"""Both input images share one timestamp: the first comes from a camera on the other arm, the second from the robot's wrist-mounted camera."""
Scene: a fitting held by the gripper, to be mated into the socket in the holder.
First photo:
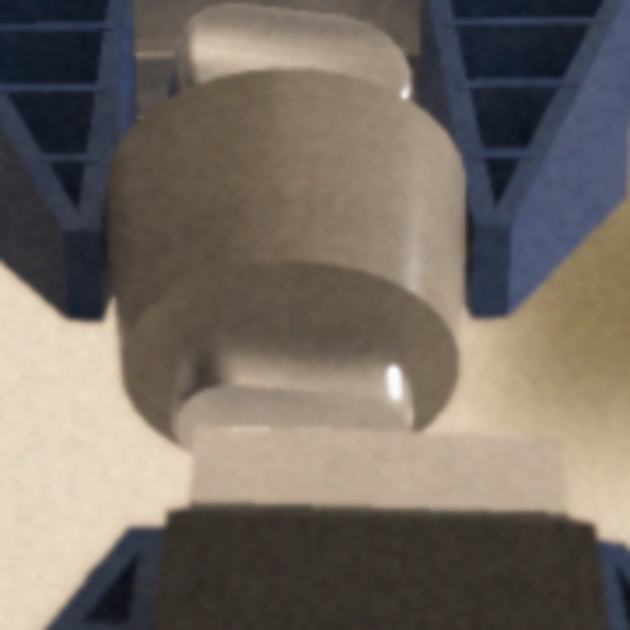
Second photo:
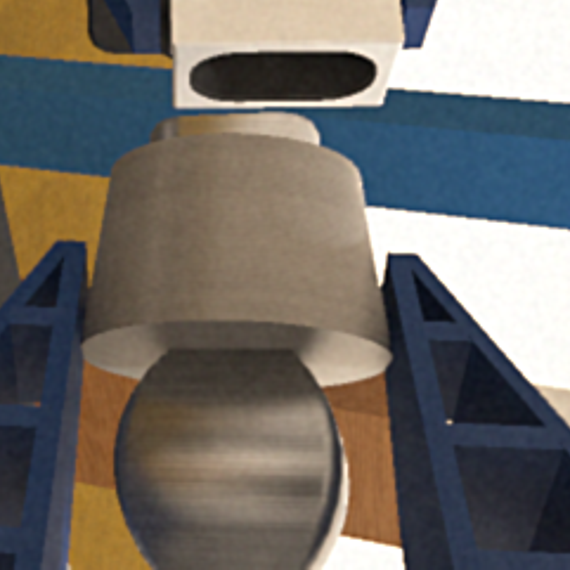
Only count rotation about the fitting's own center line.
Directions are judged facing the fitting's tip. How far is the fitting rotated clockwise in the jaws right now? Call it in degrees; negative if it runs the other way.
10
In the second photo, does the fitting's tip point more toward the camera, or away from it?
Away
